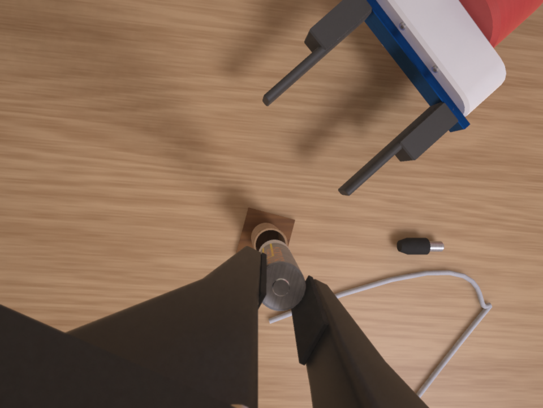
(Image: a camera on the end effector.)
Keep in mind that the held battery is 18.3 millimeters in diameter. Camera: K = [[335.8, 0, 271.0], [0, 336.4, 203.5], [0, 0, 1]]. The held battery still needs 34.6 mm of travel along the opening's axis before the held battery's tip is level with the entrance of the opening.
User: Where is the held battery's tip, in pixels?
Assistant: x=274, y=256
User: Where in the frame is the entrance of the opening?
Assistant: x=270, y=244
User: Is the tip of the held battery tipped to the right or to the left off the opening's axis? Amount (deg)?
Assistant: right, 4°
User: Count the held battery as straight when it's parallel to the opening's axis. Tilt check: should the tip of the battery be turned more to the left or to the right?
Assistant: left
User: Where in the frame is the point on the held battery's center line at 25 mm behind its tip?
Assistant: x=276, y=264
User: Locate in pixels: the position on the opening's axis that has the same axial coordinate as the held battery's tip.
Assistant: x=276, y=253
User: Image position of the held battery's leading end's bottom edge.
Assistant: x=274, y=272
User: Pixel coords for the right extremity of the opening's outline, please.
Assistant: x=285, y=244
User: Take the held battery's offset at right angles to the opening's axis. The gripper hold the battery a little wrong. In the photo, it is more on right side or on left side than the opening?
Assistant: Left side
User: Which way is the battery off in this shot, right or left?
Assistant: It's off to the left.
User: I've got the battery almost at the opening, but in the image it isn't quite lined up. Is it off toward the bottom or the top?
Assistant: bottom
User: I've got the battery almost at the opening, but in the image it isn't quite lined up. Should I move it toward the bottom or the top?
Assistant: top
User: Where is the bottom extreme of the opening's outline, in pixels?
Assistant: x=270, y=260
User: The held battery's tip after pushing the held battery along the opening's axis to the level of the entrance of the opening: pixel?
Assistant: x=269, y=246
